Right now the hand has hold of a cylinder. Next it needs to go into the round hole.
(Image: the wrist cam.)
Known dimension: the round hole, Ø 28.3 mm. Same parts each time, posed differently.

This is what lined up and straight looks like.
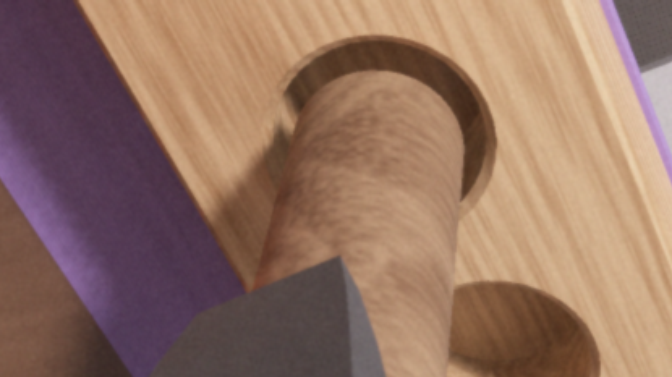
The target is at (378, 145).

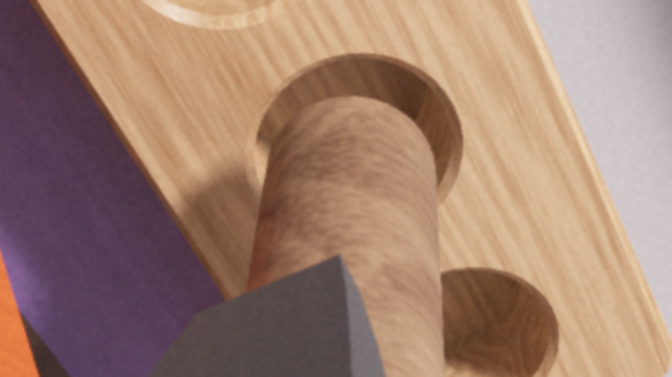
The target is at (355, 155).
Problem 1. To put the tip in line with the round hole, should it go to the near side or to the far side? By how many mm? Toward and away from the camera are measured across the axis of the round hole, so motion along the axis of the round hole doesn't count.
Far side, 5 mm

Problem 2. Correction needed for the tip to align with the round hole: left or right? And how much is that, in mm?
Right, 1 mm
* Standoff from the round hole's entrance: 14 mm

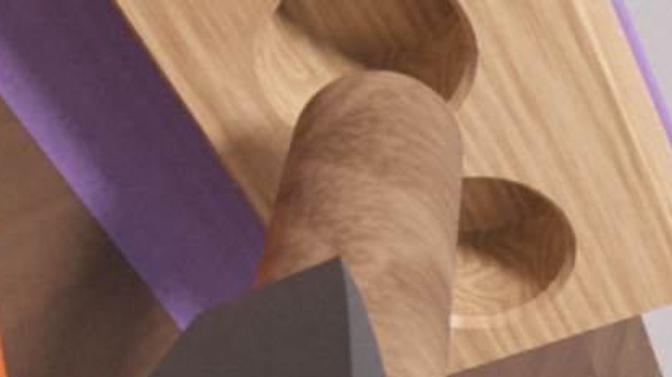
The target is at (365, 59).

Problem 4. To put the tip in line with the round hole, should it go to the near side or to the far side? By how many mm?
Near side, 1 mm

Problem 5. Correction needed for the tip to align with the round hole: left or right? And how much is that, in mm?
Left, 2 mm
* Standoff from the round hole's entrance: 19 mm

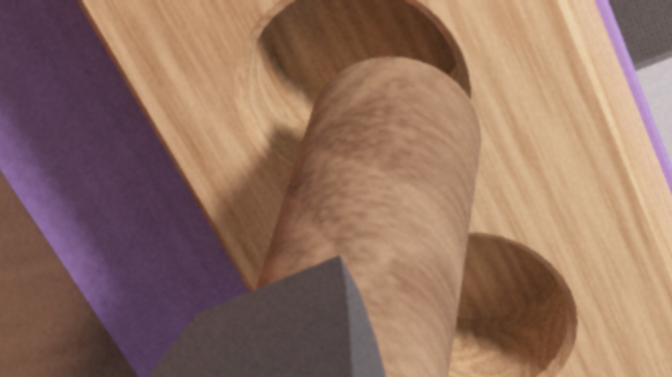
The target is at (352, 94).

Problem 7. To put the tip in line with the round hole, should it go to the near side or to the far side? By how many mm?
Near side, 3 mm

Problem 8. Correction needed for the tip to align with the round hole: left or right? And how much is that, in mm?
Left, 6 mm
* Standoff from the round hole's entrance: 4 mm

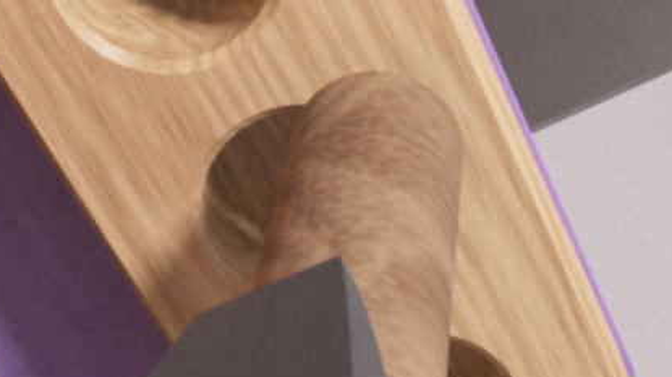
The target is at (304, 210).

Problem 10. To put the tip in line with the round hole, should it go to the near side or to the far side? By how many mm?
Far side, 11 mm

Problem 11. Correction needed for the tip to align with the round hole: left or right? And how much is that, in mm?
Left, 11 mm
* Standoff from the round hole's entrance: 6 mm

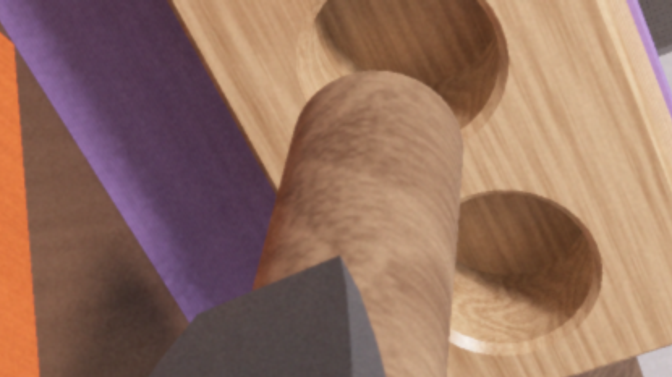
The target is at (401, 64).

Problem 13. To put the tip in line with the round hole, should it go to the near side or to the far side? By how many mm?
Far side, 1 mm

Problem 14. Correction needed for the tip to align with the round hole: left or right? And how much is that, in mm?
Right, 1 mm
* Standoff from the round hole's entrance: 29 mm
